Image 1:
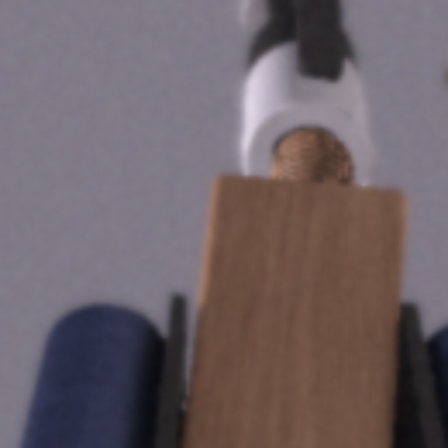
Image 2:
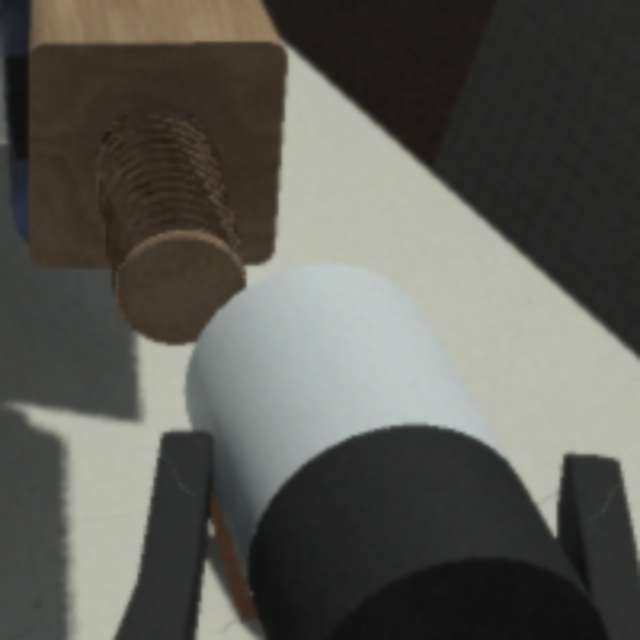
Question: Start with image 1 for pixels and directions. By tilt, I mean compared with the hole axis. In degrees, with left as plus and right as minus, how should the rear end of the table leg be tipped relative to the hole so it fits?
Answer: -5.1°
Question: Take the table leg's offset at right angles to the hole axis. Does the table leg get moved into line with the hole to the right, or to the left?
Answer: left
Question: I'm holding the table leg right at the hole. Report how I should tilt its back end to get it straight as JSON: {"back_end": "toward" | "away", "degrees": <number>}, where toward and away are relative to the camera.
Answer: {"back_end": "toward", "degrees": 3.6}
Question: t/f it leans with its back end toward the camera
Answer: false
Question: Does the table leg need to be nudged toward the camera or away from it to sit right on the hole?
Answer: Away from it
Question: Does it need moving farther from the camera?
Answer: Yes.
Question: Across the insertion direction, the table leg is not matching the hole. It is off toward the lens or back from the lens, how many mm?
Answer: Toward the lens, 6.5 mm.
